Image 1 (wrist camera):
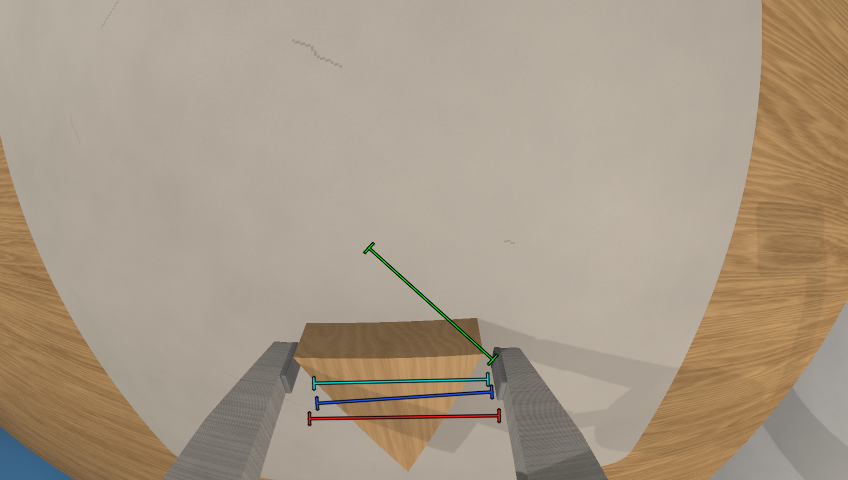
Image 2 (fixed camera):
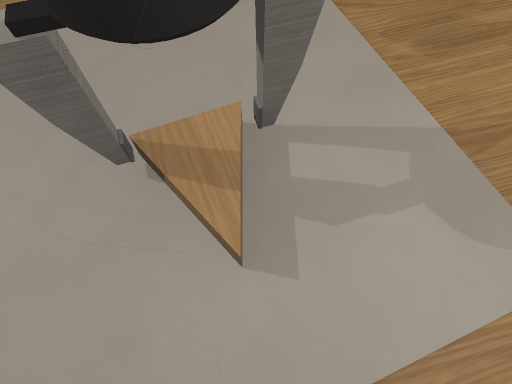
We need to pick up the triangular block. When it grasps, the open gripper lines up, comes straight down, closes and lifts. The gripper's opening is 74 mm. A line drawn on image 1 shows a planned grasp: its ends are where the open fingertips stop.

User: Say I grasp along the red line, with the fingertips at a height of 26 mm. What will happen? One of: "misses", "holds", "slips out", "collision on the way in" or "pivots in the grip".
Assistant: misses

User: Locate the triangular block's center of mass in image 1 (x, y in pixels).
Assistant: [395, 389]
